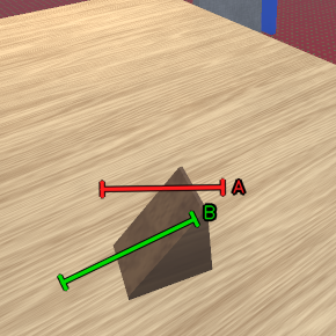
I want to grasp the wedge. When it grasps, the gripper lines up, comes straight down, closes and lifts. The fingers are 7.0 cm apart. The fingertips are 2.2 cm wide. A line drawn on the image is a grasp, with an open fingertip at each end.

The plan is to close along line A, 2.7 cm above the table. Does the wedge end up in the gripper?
No.
